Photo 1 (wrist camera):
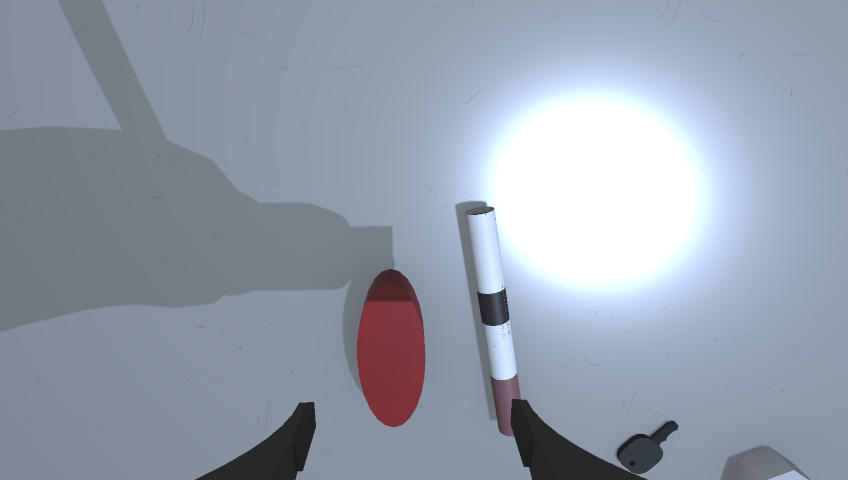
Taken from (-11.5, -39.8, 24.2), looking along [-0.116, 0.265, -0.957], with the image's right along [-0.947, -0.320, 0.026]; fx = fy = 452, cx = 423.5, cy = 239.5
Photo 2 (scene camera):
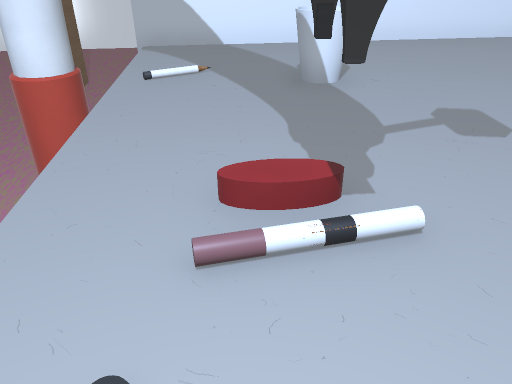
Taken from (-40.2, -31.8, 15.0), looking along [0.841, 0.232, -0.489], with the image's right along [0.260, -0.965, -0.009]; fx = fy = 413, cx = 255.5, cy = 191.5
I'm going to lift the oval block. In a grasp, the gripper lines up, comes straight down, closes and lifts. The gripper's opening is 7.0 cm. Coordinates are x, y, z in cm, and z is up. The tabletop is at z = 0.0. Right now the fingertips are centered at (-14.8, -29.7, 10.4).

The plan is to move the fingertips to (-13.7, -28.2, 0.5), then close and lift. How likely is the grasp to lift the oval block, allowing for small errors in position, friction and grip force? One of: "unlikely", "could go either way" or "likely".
likely
